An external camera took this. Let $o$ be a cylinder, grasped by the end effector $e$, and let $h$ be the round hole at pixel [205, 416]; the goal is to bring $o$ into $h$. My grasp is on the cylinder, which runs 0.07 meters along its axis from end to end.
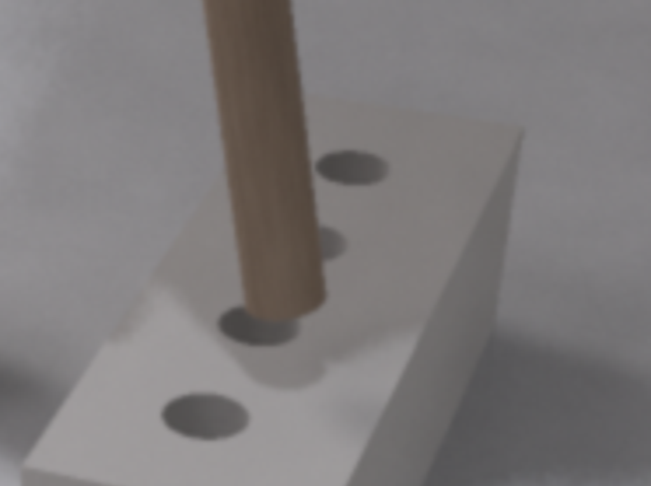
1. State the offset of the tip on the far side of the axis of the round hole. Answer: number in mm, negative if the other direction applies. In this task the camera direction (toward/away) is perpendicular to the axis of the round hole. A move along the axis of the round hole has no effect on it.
6.9
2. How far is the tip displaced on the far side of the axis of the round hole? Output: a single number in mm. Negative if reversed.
6.9
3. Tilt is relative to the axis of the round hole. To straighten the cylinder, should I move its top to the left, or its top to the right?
Top to the right
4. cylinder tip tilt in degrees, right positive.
11
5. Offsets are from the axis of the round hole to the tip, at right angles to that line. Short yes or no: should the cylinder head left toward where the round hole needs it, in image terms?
Yes
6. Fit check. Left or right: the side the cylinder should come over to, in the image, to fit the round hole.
Left
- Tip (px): (285, 300)
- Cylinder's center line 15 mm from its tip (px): (264, 141)
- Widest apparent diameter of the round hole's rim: 88 px
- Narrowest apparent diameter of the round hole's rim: 47 px
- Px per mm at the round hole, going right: 12.0
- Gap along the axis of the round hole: 7.7 mm
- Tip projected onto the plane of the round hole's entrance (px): (278, 377)
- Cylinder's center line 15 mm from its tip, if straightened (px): (300, 140)
